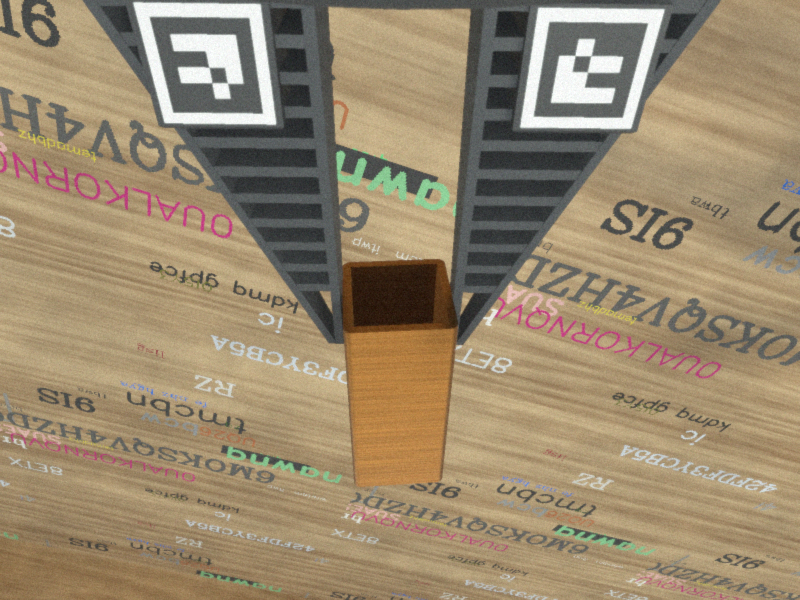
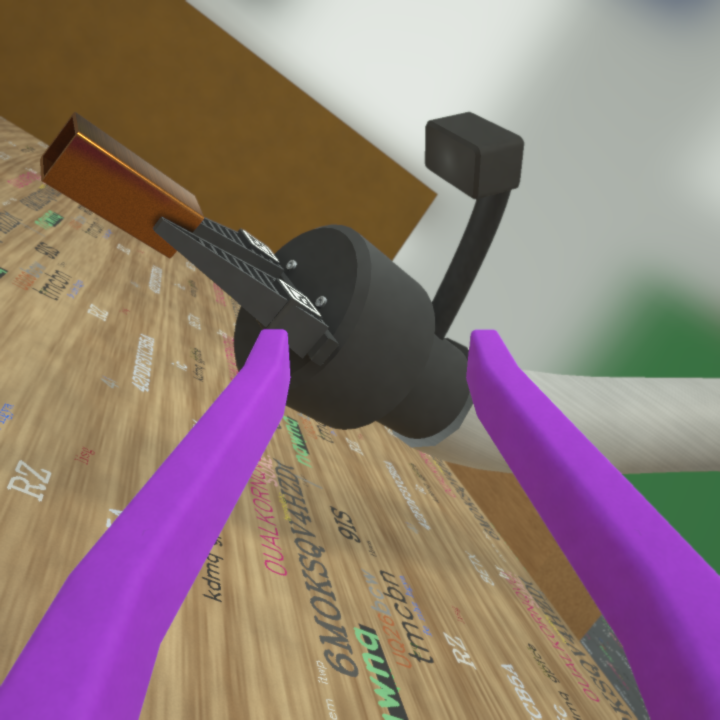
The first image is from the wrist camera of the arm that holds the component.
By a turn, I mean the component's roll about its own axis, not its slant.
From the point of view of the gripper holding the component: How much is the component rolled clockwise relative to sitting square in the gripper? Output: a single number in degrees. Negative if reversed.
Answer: -4.7
